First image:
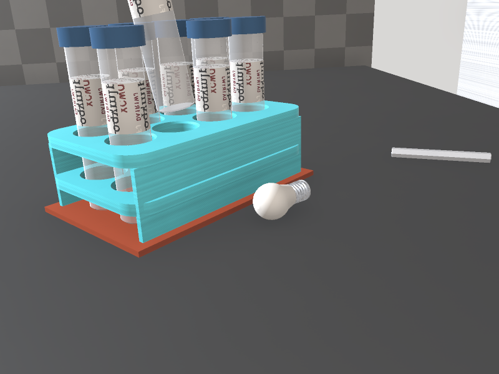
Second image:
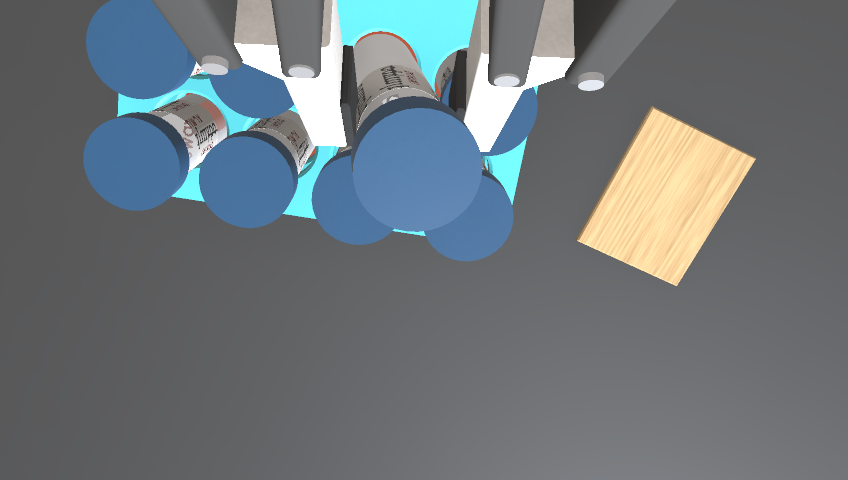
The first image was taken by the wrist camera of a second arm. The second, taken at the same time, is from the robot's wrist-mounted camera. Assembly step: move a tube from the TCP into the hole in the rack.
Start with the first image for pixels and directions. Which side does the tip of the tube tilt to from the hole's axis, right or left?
right

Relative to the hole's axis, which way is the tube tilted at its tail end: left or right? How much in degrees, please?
left, 9°

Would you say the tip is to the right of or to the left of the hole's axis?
right

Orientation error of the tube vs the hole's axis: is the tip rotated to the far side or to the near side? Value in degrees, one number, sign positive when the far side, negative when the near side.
0
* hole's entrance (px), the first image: [175, 126]
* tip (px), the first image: [176, 107]
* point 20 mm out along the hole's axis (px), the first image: [172, 90]
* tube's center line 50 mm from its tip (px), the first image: [152, 12]
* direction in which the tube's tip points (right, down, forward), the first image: [0.19, 0.91, 0.37]
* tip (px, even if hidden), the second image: [380, 67]
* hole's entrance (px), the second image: [381, 69]
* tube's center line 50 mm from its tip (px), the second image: [394, 107]
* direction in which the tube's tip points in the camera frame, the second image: [-0.13, -0.42, 0.90]
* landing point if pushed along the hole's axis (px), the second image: [381, 64]
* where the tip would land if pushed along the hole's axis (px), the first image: [178, 126]

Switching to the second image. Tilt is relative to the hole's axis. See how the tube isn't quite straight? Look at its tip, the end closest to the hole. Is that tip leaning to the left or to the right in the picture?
Left

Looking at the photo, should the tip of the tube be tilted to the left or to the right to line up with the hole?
To the right.
